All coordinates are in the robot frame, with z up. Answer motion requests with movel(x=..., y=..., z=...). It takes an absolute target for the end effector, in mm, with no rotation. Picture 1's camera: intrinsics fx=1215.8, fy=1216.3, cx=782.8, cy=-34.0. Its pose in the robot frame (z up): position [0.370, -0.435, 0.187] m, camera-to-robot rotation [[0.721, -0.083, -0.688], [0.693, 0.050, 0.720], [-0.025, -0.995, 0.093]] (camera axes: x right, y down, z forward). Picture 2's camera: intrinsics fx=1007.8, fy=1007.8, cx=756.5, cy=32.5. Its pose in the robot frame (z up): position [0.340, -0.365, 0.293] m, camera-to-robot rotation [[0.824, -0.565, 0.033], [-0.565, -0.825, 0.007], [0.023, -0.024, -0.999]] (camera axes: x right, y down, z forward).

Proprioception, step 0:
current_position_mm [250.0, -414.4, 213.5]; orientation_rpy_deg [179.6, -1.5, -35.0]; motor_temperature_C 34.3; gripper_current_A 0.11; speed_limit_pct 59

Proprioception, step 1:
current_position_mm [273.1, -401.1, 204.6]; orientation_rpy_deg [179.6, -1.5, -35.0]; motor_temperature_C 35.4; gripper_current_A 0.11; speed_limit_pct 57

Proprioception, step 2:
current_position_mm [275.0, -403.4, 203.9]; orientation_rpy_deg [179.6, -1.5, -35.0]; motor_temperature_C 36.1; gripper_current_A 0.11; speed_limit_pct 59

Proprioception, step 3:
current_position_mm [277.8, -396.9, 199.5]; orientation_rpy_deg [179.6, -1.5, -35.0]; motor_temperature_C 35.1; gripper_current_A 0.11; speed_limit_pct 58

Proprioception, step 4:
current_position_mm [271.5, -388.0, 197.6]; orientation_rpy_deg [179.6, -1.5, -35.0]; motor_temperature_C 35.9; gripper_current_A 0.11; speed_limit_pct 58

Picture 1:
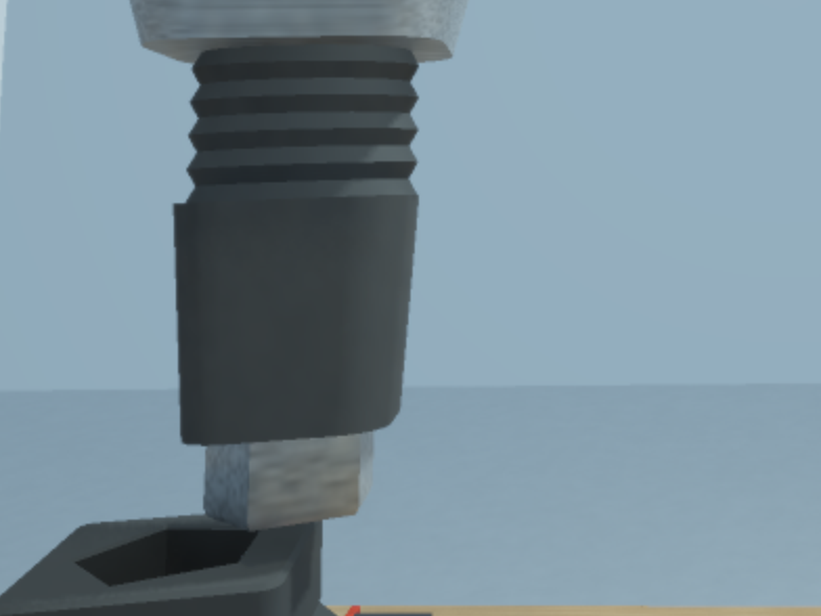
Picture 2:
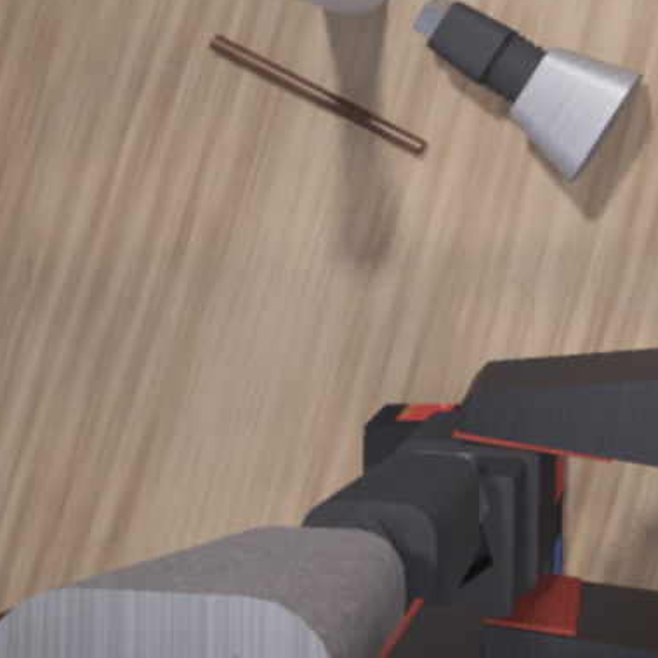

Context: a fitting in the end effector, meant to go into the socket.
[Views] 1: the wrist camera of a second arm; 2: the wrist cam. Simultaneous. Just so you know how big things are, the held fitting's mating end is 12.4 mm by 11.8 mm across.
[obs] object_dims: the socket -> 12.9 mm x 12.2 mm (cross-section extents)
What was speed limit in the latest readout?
58%

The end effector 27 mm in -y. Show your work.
Now at [271.5, -388.0, 197.6]
Move by [0.0, -27.0, 0.0]
x: 271.5 + 0.0 = 271.5
y: -388.0 - 27.0 = -415.0
z: 197.6 + 0.0 = 197.6
So: movel(x=271.5, y=-415.0, z=197.6)

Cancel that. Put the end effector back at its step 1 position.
movel(x=273.1, y=-401.1, z=204.6)

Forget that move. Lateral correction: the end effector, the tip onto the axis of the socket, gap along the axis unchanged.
movel(x=265.9, y=-394.9, z=197.6)
